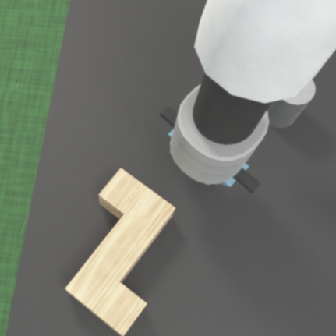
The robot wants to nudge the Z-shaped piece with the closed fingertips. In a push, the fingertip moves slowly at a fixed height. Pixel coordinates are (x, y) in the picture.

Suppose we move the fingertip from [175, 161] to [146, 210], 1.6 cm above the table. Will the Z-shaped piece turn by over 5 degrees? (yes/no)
no
